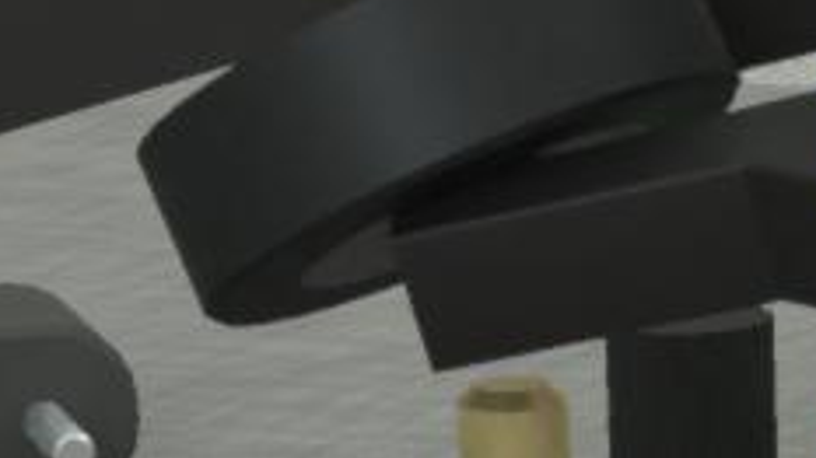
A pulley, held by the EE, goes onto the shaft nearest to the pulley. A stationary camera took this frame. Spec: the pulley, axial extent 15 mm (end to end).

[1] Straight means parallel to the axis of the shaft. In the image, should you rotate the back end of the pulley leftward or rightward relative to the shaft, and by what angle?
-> Rightward, 21°
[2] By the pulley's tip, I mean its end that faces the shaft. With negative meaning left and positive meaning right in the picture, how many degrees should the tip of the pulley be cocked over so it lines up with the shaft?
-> -21°
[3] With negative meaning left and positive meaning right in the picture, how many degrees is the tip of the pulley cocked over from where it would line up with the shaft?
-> 21°
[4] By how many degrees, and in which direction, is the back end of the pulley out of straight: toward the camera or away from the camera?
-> 20°, away from the camera
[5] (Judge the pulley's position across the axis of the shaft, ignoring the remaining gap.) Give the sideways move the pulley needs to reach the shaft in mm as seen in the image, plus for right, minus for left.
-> +2.3 mm
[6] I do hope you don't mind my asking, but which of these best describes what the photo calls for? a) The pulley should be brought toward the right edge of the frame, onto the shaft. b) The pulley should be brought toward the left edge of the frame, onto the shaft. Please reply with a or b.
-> a
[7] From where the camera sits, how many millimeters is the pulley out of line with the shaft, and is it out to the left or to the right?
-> 2.3 mm, to the left
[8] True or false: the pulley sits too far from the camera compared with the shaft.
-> False
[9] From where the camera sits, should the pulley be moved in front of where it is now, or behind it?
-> behind
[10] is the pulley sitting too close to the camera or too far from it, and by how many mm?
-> too close to the camera, 3.6 mm
